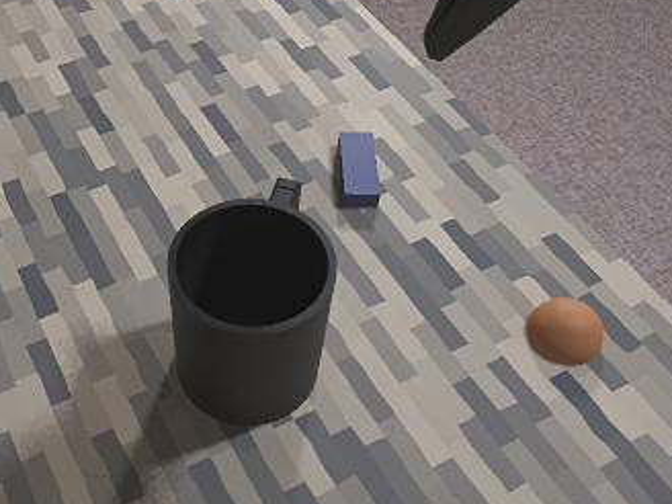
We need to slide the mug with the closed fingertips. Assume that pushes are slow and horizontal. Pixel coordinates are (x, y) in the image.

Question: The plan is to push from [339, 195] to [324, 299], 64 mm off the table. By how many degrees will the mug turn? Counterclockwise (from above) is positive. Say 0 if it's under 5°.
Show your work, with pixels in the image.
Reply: In the image, it goes mostly down.
The center of mass is at [253, 311]. Projected to the push's height, it's at [255, 273].
The push's line passes right of the center of mass.
Pushing down, right of the center of mass, turns it clockwise.
Answer: -14
